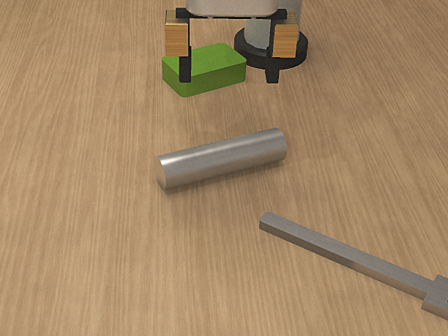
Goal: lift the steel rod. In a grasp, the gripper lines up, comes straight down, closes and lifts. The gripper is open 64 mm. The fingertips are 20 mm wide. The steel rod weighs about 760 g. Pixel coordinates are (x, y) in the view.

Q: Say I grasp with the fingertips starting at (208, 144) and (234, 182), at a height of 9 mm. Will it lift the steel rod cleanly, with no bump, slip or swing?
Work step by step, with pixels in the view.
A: Way in: clear.
The fingers overlap it by 23 mm from their tips.
Width at the pads: 32 mm
Once gripped, the pads press on it head-on.
Weight: about 760 g
Center of mass: (220, 157), 1 mm horizontally from the middle of where it's gripped
The pads can hold that.
Answer: Yes
